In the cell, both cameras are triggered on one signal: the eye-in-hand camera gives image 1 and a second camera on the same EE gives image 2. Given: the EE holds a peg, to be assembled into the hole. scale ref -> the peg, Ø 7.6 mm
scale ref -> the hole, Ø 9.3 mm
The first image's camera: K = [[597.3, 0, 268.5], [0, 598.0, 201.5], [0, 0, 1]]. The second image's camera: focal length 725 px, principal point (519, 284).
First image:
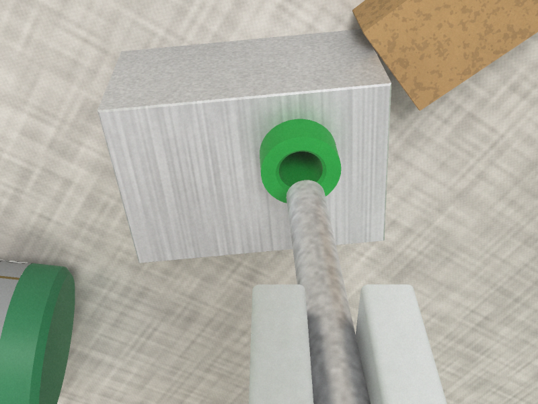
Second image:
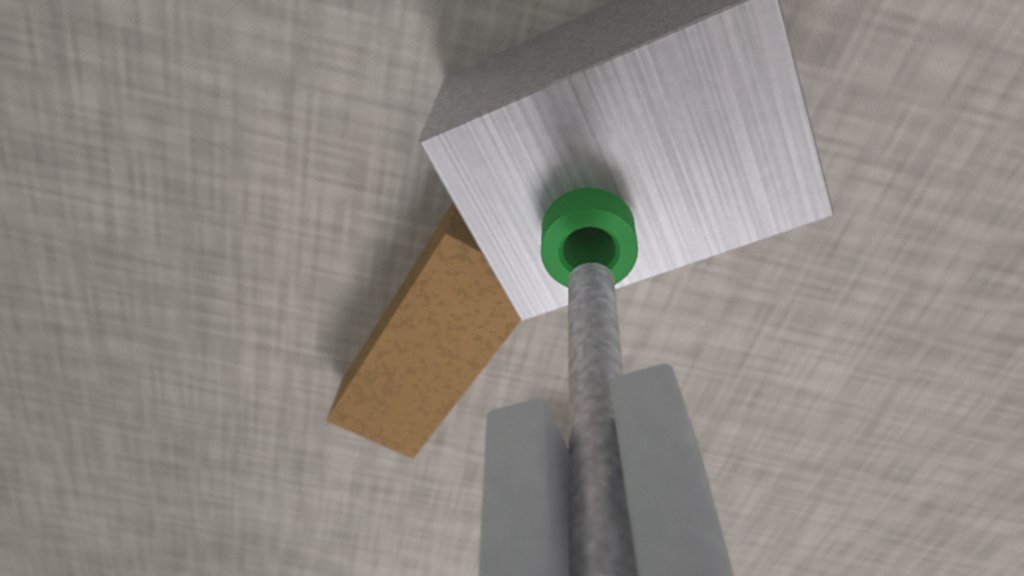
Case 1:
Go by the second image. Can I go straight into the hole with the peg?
Yes. It's lined up and straight, so guide it straight in.

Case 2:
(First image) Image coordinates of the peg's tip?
(305, 196)

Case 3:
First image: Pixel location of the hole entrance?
(301, 172)

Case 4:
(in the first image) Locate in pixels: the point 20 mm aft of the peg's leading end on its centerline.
(317, 263)

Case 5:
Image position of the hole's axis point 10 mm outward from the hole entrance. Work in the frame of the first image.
(305, 199)

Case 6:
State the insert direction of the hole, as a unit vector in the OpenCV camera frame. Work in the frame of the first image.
[-0.05, -0.58, 0.81]

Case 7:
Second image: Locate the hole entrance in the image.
(589, 251)

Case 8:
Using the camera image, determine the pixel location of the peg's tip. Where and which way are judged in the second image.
(591, 282)

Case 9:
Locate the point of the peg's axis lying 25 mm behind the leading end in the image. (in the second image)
(596, 387)

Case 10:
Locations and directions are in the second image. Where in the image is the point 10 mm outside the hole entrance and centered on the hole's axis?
(590, 284)

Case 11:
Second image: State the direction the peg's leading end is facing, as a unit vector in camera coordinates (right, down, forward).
[0.05, -0.57, 0.82]

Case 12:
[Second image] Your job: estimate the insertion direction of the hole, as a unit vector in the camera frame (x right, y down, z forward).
[0.05, -0.57, 0.82]

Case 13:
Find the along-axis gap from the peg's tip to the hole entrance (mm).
9.1

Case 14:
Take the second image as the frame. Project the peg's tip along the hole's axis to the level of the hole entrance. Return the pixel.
(589, 252)

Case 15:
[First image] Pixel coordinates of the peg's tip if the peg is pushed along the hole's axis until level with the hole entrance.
(301, 171)
